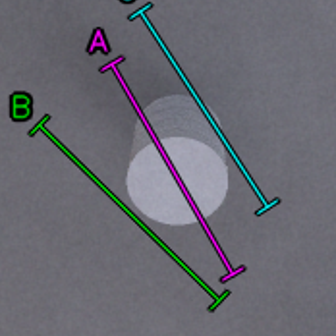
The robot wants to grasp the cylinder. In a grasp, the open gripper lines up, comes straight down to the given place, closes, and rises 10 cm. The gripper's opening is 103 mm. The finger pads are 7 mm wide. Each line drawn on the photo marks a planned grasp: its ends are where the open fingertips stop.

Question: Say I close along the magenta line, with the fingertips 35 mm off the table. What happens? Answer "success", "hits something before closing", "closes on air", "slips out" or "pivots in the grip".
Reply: success
